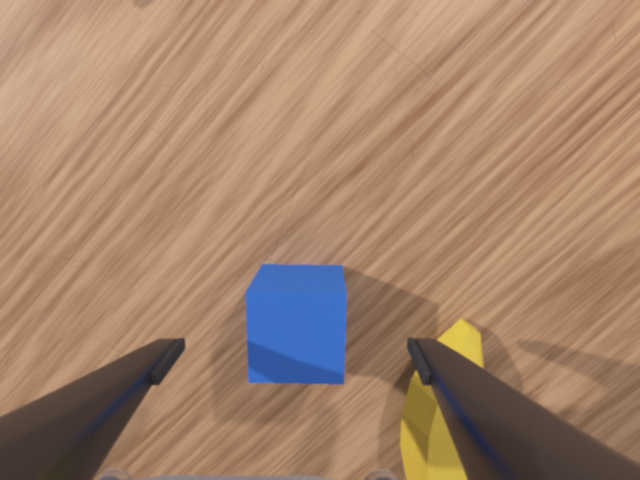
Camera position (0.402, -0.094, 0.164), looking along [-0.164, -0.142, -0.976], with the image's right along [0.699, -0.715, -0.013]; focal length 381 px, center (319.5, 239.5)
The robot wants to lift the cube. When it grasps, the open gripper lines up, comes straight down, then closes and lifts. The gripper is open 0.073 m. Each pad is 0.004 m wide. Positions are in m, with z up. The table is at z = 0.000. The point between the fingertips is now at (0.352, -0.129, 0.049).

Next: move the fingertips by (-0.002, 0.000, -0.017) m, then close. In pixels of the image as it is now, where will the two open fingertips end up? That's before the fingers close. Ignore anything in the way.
(197, 325) and (392, 324)

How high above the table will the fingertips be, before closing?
0.033 m

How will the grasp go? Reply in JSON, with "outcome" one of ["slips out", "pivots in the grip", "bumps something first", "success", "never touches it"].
{"outcome": "success"}
